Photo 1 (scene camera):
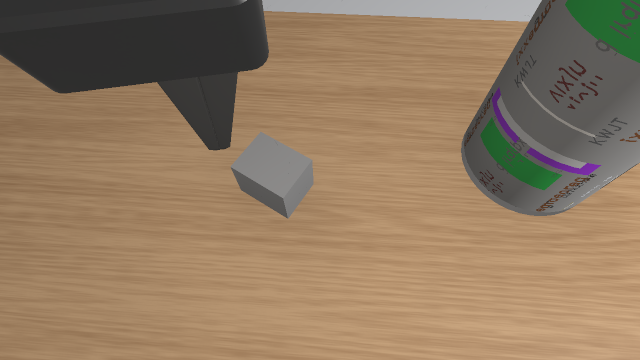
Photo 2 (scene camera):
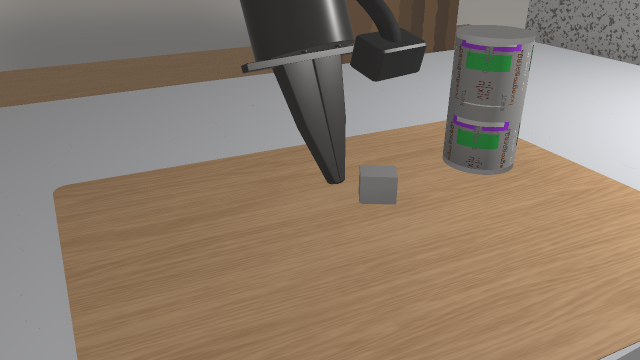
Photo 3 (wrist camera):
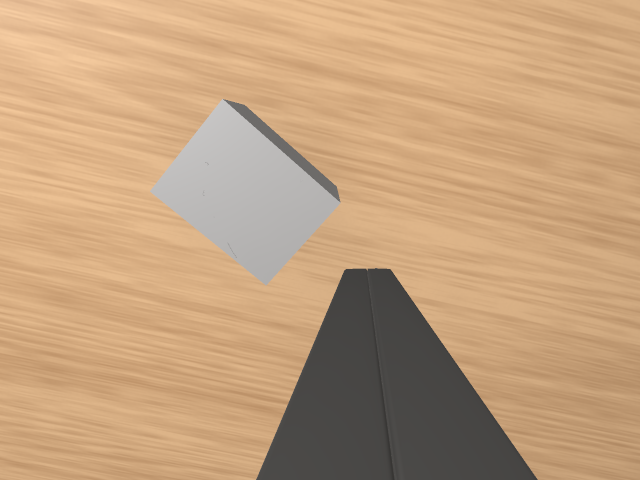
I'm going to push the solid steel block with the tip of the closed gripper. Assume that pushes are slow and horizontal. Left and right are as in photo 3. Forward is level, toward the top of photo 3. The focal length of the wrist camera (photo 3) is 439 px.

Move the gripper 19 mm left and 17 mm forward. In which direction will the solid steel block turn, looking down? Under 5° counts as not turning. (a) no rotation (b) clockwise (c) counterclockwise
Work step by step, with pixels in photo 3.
The push goes from [366, 281] to [282, 212].
In photo 3, it goes mostly left.
The center of mass is at [254, 188].
The push's line passes through the center of mass.
Pushing left, through the center of mass, slides it with almost no turn.
Answer: a

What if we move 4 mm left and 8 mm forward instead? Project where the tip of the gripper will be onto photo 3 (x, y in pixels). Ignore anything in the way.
[347, 248]

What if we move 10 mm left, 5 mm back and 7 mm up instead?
[325, 314]

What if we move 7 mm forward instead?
[366, 251]
